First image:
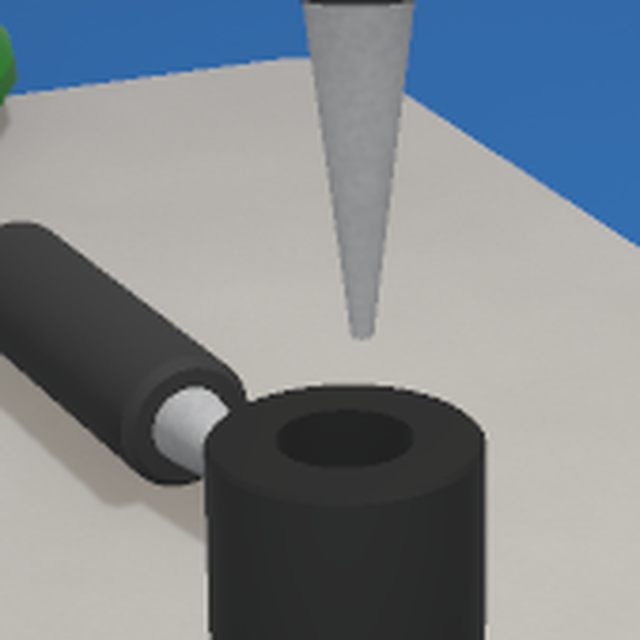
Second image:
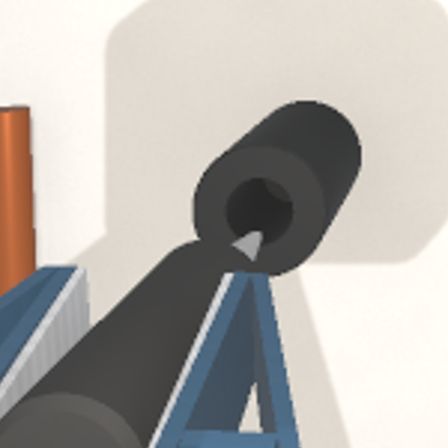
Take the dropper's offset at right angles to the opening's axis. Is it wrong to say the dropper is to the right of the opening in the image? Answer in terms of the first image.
No
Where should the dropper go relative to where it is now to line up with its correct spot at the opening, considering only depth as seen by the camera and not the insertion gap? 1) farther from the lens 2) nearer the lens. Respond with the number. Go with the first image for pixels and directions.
1
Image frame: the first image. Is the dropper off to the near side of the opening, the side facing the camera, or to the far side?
near
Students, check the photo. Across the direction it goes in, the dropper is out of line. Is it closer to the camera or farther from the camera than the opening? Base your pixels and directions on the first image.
Closer
